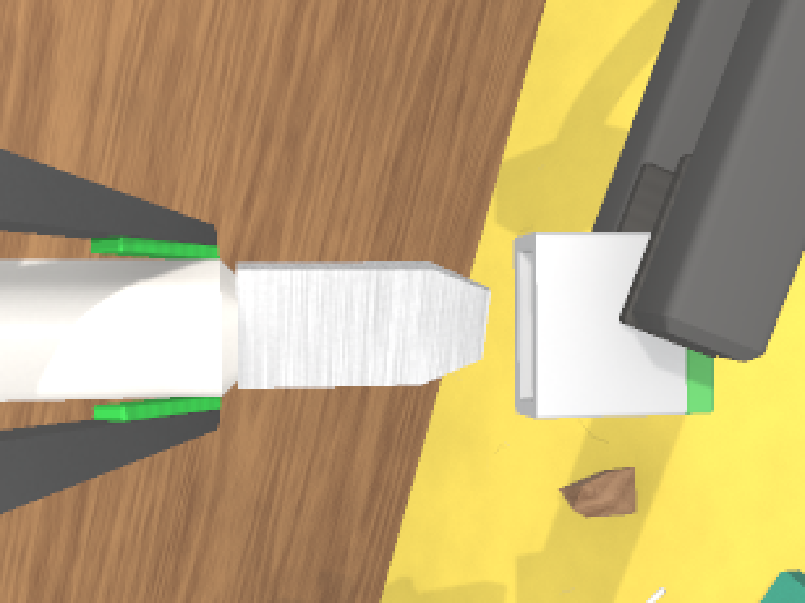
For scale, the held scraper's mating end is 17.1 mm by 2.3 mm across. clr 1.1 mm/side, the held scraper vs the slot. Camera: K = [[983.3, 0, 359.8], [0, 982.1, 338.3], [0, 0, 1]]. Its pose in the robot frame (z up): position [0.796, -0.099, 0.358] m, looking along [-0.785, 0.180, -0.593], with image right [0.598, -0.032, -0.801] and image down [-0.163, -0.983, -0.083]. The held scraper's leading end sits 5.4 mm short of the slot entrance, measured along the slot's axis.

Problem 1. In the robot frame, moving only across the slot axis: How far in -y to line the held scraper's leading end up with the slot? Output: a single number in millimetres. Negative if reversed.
0.3
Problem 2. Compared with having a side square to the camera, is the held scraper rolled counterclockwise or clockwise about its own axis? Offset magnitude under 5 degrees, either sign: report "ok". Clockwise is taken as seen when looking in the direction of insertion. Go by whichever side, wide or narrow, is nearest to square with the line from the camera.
Clockwise
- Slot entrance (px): (525, 325)
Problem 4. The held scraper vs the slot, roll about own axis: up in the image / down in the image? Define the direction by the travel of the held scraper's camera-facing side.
Down
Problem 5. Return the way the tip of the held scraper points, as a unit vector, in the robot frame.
[0.49, 0.01, -0.87]
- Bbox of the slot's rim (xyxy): [519, 250, 531, 400]
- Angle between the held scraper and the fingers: 54 degrees
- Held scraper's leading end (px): (485, 324)
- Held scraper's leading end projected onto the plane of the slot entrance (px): (525, 323)
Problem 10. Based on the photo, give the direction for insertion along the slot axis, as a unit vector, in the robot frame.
[0.47, 0.01, -0.88]
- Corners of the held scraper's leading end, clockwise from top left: (489, 287), (491, 291), (481, 359), (479, 354)
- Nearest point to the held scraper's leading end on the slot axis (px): (485, 326)
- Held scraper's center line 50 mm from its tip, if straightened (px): (88, 329)
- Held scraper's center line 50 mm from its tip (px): (89, 329)
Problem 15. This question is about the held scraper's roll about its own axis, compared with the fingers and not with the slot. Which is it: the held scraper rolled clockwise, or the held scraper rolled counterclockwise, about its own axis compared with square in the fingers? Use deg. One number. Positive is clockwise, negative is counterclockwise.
30
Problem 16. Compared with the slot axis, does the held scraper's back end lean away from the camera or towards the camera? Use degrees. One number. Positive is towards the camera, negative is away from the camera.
-1
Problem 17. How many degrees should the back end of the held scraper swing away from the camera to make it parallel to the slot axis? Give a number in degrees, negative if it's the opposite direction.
-1
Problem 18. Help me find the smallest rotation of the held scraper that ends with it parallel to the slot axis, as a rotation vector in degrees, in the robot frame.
[0, 1, 0]
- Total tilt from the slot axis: 1 degree
